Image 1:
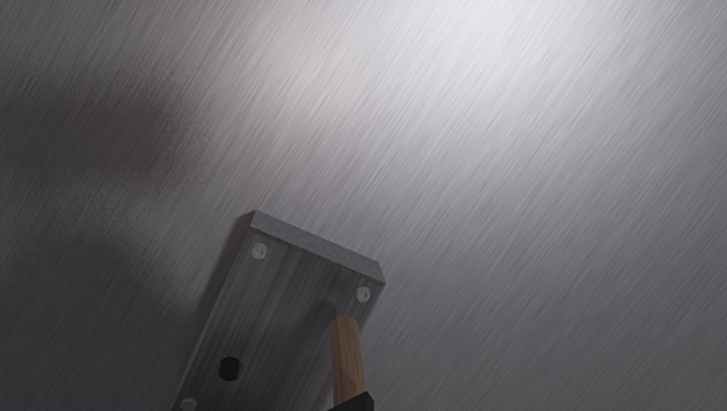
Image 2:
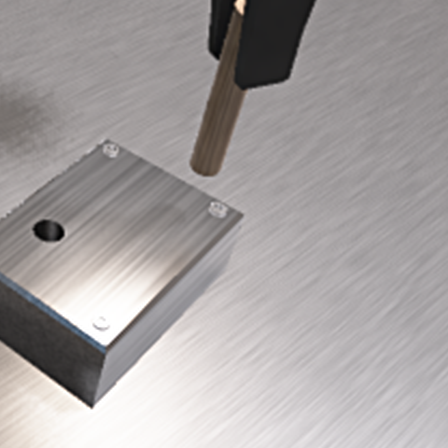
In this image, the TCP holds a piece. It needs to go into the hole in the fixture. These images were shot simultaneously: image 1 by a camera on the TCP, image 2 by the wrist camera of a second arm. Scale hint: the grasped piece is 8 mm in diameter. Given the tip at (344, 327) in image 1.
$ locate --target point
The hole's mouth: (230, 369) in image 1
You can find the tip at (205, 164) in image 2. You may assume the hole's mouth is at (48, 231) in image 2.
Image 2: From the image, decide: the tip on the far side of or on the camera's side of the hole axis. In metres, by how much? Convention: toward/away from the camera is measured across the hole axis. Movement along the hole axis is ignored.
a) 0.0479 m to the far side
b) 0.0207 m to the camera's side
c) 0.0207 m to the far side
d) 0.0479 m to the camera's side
c

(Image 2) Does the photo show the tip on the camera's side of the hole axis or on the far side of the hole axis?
Far side

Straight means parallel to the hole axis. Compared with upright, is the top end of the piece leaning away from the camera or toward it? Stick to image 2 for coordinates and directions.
toward

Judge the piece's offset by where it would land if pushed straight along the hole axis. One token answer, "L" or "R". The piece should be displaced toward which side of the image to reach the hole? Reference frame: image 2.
L

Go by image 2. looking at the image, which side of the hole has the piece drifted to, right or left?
right

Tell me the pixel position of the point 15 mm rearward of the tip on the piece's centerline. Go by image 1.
(347, 362)

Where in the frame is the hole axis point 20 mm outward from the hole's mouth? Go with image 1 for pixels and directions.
(221, 404)

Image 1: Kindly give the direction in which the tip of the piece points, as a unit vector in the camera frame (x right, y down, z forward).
[-0.08, -0.41, 0.91]

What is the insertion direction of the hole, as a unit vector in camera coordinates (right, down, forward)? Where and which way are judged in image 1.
[-0.09, -0.23, 0.97]

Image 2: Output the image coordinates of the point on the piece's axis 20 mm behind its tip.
(221, 113)

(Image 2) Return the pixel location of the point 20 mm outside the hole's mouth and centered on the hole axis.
(58, 173)

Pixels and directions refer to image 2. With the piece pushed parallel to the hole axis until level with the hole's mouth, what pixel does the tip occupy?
(191, 212)

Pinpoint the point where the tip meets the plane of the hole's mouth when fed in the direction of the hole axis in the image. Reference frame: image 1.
(341, 304)
